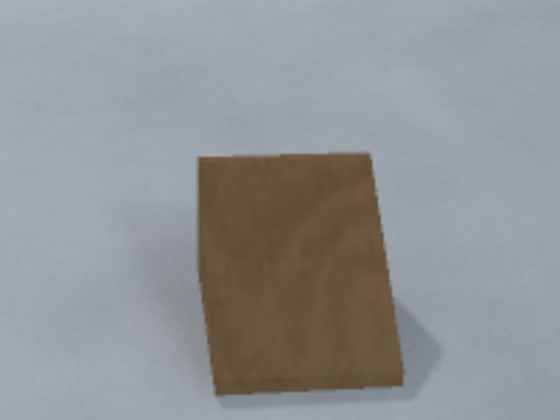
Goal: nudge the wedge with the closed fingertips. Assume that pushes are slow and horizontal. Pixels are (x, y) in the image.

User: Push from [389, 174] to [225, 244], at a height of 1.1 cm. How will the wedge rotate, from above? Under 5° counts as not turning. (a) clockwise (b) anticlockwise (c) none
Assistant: b
